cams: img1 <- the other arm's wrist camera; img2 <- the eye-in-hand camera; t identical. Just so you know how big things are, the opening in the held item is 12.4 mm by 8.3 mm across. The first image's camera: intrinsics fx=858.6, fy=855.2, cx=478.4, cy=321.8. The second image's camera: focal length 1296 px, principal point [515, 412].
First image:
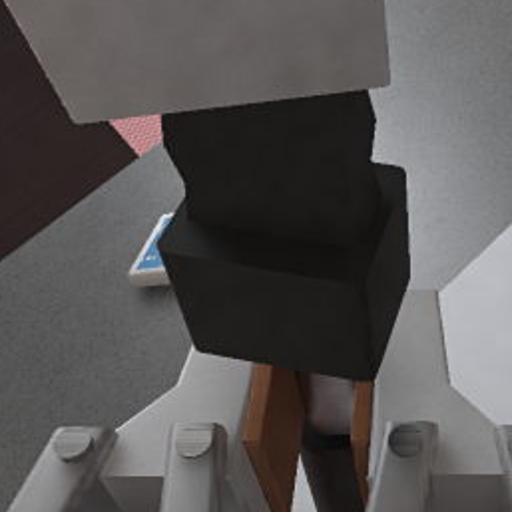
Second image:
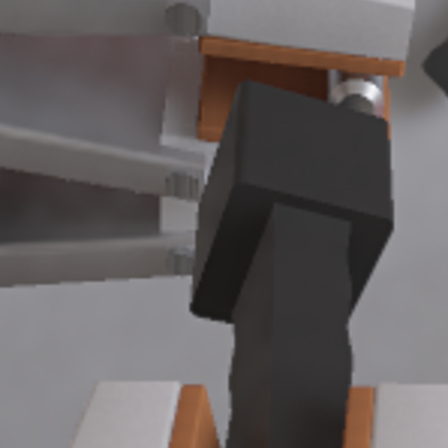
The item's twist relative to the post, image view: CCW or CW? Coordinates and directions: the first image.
CW
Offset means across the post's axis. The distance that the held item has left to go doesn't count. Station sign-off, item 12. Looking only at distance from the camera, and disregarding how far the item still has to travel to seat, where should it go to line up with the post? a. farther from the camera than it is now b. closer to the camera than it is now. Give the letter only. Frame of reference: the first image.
a
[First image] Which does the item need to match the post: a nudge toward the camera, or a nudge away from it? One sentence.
It needs a nudge away from the camera.
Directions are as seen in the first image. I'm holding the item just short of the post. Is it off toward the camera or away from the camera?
It's off toward the camera.
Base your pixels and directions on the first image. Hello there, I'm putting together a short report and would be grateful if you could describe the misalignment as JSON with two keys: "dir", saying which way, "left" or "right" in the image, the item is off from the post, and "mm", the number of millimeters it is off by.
{"dir": "left", "mm": 1.6}
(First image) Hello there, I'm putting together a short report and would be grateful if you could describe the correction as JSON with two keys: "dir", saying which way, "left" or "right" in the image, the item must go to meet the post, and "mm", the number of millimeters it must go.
{"dir": "right", "mm": 1.6}
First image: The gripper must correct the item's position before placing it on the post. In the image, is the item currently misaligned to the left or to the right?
To the left
